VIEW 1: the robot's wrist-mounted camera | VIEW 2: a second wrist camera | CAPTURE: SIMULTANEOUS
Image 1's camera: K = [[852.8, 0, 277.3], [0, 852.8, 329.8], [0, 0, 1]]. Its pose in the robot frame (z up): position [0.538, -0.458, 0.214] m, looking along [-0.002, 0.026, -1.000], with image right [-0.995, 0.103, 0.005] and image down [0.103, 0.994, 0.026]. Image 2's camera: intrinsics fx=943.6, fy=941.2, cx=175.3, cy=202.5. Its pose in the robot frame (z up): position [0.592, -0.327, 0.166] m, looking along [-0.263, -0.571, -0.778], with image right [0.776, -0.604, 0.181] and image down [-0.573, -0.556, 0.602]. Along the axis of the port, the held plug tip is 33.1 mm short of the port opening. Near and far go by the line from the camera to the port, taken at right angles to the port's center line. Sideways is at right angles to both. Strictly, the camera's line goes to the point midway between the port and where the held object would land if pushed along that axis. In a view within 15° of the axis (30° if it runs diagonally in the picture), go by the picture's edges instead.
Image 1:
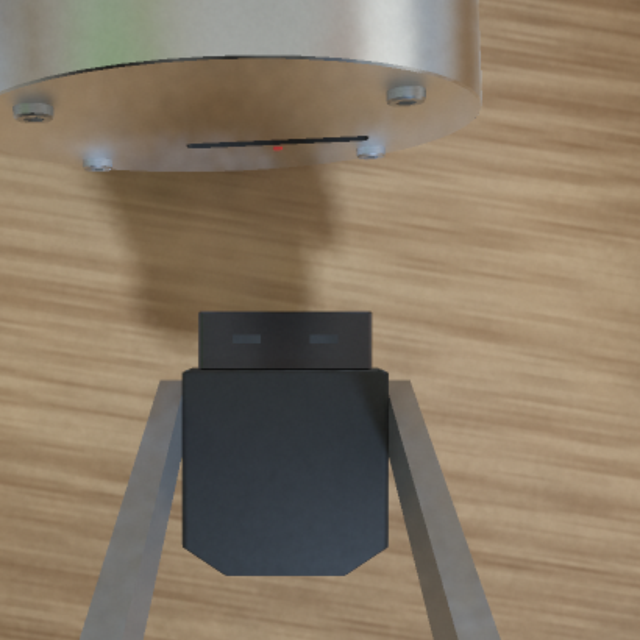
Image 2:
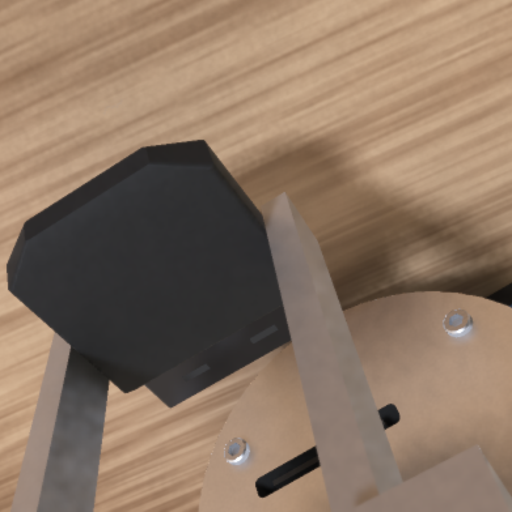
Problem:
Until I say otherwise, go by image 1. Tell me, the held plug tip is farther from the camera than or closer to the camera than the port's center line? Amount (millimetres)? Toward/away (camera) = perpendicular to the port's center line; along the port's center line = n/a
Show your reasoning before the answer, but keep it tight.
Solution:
Image 1: tip at x=285, y=311, port at x=277, y=142
Image 2: tip at x=240, y=360, port at x=325, y=451
Let g be the gap along the axis, d the offset away from image 1's camera, and s the offset to the right in image 1
s ≈ -0.1 mm
In image 1 it looks 33.3 mm out along the axis: 0.98 g + 0.19 d = 33.3
In image 2 it looks 23.5 mm out along the axis: 0.61 g + 0.74 d + 0.29 s = 23.5
Solving: g = 33.1 mm, d = 4.5 mm
=> 4.5 mm farther
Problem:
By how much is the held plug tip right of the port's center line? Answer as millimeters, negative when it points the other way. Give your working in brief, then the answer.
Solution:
Tip at x=285, y=311, port at x=277, y=142
Gap along the axis ≈ 33.1 mm
Pushed straight in, it lands at x=277, y=146
Its miss has a component of 0.3 px left
Scale that way ≈ 5.05 px/mm
Offset = 0.3 / 5.05 = 0.1 mm
=> -0.1
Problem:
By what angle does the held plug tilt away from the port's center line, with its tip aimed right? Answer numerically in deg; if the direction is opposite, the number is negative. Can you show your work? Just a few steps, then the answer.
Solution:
Tip at x=285, y=311
50 mm back along its center line: x=285, y=557
If it were straight, that would be at x=296, y=557
The difference has a component of 11.2 px left
At about 4.92 px/mm, that's 11.2 / 4.92 = 2.3 mm
Its tail end leans asin(2.3 / 50) = 3° that way, so its tip points right
=> 3
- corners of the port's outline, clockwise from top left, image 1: x=185, y=143, x=370, y=135, x=367, y=140, x=188, y=148
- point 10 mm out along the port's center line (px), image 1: x=280, y=193
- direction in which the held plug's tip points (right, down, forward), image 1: [0.00, -1.00, -0.03]
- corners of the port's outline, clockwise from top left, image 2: x=253, y=480, x=393, y=401, x=402, y=420, x=259, y=500
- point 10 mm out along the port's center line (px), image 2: x=303, y=430
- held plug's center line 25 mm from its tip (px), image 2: x=174, y=289
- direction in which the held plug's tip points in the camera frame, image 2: [0.52, 0.61, 0.59]
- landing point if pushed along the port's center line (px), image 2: x=319, y=434
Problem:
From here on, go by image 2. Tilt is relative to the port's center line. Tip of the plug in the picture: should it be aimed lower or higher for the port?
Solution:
higher
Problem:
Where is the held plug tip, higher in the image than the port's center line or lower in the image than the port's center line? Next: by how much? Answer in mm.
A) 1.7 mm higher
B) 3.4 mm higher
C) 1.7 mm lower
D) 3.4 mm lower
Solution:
A
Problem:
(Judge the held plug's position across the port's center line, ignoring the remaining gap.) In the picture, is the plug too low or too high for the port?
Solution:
It's too high in the picture.
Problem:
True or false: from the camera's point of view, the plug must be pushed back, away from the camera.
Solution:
False
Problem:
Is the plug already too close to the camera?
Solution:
No
